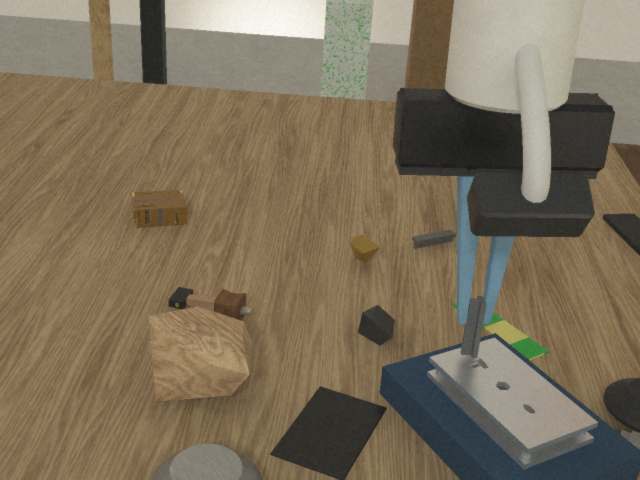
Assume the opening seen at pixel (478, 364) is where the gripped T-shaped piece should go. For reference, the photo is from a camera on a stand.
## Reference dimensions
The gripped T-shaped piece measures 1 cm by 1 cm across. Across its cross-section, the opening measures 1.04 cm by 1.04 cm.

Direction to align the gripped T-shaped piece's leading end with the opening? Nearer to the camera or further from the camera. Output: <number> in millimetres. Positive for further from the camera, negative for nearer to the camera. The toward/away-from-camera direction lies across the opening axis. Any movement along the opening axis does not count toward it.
-6.1
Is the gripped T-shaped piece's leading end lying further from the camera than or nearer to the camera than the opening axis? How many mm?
Further, 6.1 mm
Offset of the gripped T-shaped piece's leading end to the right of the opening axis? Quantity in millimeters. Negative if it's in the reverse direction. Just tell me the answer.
-7.9
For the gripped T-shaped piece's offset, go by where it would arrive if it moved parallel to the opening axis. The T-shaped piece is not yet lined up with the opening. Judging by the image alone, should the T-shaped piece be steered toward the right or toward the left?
Toward the right
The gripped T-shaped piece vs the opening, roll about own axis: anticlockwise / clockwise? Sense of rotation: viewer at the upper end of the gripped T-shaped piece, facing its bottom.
Clockwise
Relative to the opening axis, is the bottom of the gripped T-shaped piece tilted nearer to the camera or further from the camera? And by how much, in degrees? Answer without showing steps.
0°
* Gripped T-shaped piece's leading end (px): (468, 354)
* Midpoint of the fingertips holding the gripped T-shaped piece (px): (473, 321)
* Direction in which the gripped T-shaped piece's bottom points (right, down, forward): [-0.06, 0.88, 0.47]
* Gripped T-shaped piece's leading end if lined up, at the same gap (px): (478, 361)
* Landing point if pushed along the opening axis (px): (467, 357)
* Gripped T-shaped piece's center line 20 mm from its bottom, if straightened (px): (472, 329)
